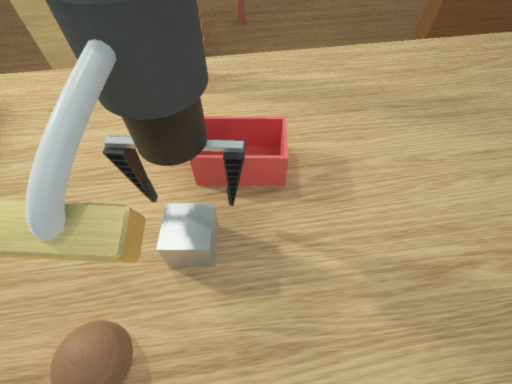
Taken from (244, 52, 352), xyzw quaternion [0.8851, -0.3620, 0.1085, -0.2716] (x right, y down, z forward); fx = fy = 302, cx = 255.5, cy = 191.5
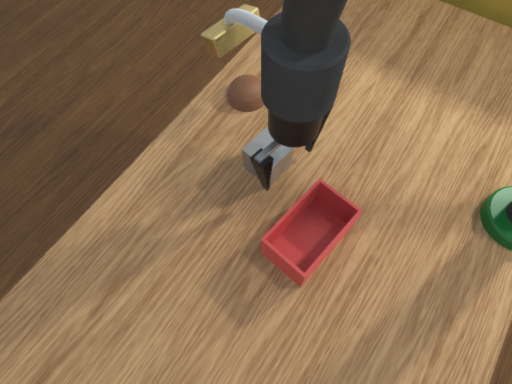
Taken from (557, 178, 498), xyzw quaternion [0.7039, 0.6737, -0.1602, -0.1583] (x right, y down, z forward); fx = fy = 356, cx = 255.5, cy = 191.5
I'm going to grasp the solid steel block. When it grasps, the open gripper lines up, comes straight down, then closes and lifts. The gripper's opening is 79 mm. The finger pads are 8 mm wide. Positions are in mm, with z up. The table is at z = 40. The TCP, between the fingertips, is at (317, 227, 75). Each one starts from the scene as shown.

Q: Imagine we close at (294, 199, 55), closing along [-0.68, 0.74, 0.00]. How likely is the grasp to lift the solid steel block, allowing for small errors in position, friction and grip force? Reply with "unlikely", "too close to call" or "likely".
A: likely

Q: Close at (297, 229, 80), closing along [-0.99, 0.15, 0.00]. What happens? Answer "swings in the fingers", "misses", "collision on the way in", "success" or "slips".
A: slips

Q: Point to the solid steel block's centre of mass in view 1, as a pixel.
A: (191, 235)

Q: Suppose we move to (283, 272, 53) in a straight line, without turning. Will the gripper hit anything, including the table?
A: No

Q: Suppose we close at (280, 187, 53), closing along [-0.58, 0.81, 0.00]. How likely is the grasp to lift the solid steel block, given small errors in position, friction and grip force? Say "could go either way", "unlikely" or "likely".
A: could go either way

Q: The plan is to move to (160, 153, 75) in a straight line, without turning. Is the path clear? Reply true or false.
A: false

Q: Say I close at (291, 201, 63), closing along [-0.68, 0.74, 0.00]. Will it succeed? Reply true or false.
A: true

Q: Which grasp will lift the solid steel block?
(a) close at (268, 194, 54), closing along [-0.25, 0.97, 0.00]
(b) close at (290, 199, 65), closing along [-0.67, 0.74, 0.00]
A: (b)

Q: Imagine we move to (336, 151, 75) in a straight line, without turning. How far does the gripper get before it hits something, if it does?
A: About 18 mm

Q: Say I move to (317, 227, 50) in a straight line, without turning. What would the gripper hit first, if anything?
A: Nothing

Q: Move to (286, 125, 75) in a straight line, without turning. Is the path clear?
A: No

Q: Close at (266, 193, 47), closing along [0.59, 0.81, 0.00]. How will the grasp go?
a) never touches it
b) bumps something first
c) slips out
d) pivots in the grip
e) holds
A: b

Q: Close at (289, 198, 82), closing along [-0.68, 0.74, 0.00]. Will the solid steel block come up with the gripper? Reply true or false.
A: true

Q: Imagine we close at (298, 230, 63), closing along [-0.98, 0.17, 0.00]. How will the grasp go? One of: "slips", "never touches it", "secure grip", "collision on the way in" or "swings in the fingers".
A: slips

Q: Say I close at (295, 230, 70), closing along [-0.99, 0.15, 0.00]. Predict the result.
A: It slips out as the fingers close.
